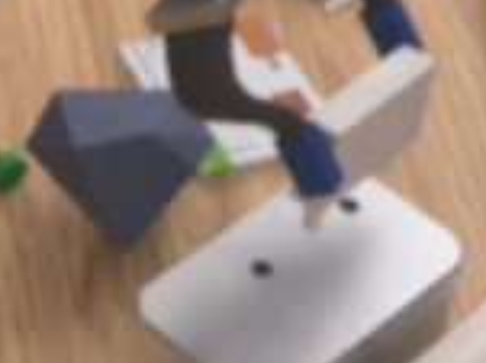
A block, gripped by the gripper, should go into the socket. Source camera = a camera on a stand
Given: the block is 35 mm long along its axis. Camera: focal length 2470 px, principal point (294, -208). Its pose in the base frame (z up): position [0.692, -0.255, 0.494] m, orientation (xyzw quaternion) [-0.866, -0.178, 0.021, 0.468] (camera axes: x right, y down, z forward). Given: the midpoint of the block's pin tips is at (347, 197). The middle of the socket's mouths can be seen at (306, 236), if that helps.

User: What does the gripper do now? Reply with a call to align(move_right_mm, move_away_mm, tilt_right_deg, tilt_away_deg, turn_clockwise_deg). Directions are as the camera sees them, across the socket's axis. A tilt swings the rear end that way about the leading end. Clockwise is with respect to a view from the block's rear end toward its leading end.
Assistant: align(-8.8, -4.0, -1, -7, 6)
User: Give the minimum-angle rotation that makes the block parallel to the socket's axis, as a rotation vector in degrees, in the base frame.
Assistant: [7, 0, 0]
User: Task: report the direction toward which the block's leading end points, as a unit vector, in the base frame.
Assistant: [0.00, -0.13, -0.99]
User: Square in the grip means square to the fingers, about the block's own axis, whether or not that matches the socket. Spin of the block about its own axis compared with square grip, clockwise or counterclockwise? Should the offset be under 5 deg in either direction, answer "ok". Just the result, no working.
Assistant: clockwise
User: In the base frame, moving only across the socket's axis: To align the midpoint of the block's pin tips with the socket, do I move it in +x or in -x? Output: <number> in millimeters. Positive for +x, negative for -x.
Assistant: -7.9
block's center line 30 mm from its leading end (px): (368, 104)
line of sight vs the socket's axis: 46 deg
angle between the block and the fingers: 34 deg
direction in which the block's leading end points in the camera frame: [-0.17, 0.87, 0.45]
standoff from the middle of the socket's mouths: 12.8 mm
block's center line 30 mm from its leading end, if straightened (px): (364, 112)
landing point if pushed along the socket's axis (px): (340, 232)
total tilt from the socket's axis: 7 deg
